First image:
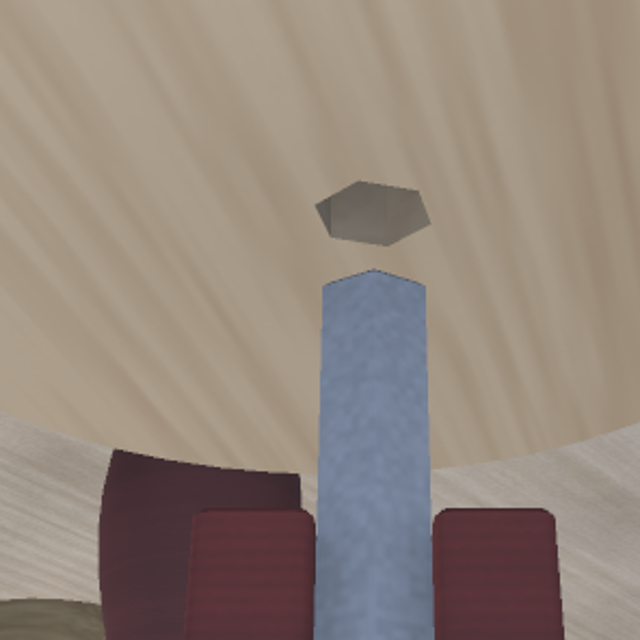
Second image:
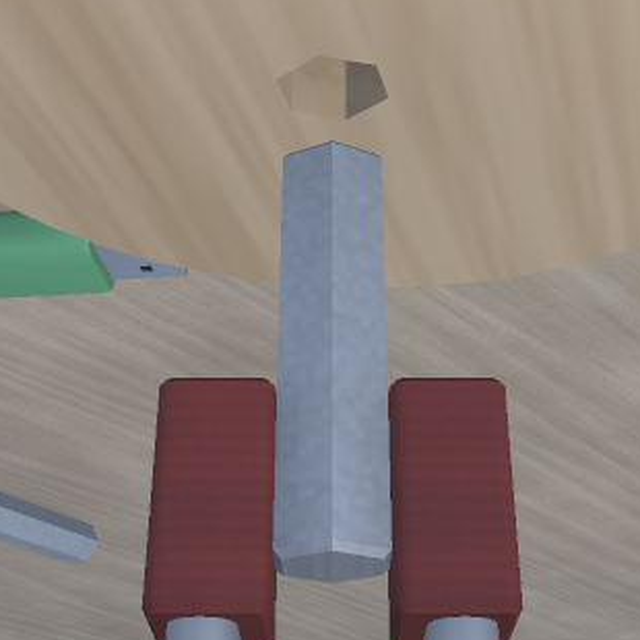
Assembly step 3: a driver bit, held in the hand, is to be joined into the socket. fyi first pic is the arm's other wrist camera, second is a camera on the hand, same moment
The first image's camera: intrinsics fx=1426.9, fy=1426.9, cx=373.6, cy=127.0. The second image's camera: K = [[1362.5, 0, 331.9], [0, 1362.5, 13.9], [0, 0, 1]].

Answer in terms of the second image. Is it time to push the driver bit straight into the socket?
No. Turn the driver bit 13.7 deg anticlockwise, as seen from its back end. Then guide it straight in.
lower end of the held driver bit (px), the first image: (374, 295)
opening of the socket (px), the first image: (373, 214)
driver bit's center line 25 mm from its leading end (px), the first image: (374, 586)
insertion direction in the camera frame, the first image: [0.00, -0.80, 0.61]
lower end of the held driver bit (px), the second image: (332, 166)
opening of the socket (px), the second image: (332, 88)
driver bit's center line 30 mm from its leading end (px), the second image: (332, 512)
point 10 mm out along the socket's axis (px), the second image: (332, 183)
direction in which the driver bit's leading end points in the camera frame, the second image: [0.00, -0.80, 0.61]
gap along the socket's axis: 8 mm
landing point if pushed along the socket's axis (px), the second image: (332, 88)
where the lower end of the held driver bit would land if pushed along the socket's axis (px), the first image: (374, 214)
